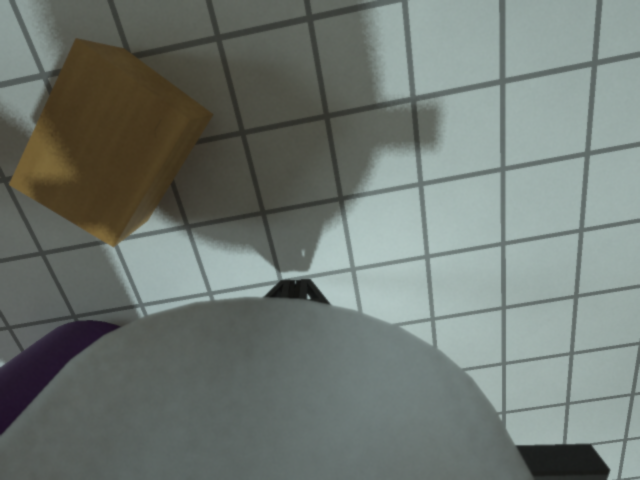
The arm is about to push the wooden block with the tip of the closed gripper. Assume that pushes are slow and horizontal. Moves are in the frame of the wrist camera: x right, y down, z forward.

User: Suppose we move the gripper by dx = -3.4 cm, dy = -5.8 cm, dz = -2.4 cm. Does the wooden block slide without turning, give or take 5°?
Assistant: No

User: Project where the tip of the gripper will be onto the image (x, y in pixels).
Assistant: (179, 103)

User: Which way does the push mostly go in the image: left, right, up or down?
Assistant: up

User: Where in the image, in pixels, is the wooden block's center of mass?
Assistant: (118, 147)
